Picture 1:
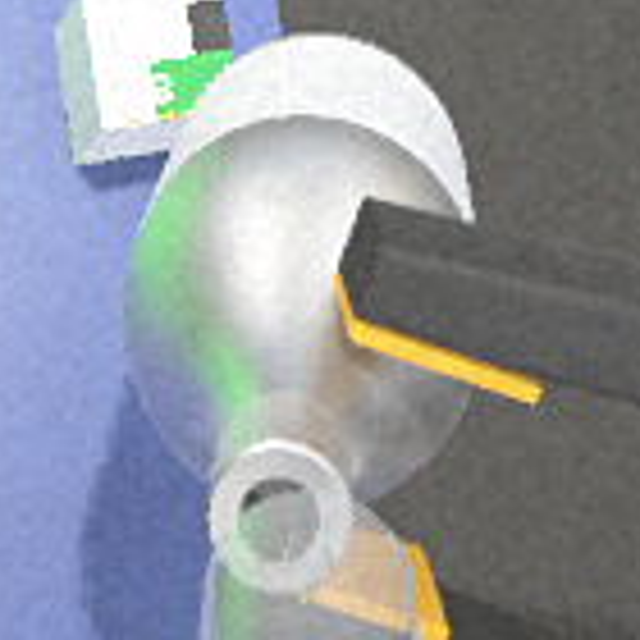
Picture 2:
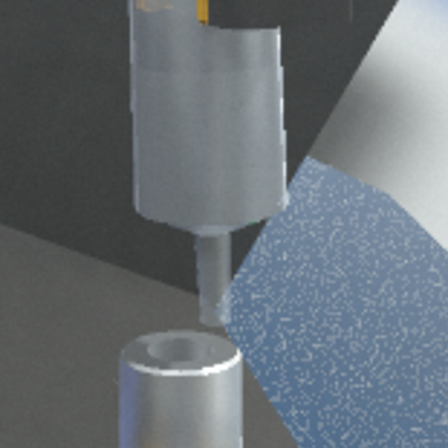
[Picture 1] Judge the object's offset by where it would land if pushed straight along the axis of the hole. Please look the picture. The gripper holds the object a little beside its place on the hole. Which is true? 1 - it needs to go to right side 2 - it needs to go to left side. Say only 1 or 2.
2
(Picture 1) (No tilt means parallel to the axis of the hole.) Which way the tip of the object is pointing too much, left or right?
It points too much to the left.
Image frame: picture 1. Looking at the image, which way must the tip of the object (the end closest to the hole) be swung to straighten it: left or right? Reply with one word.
right
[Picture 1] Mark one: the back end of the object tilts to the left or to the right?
right
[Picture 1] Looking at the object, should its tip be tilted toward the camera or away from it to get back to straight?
away
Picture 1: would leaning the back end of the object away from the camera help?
no
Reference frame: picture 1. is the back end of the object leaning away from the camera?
yes
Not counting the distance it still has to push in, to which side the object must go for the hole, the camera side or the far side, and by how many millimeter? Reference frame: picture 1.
To the far side, 3 mm.
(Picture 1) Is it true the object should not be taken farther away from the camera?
No
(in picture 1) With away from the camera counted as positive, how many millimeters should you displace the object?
3 mm
